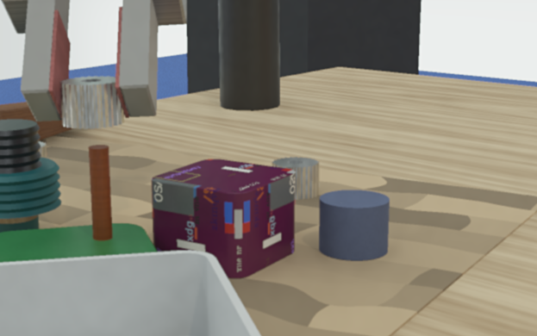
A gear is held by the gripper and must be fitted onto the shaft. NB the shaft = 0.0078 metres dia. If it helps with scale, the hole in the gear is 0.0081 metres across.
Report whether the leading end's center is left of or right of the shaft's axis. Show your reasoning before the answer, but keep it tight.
Leading end at (93, 123), shaft at (98, 146)
Gap along the axis ≈ 9.9 mm
Pushed straight on, it lands at (94, 148)
Its miss has a component of 4.1 px left
Scale that way ≈ 2.63 px/mm
Offset = 4.1 / 2.63 = 1.6 mm
=> Left
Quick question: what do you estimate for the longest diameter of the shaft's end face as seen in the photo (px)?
20 px
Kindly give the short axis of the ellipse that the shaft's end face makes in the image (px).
4 px
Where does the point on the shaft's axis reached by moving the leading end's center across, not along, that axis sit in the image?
(97, 121)
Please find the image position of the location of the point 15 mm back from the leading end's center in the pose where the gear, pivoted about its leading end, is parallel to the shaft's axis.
(91, 83)
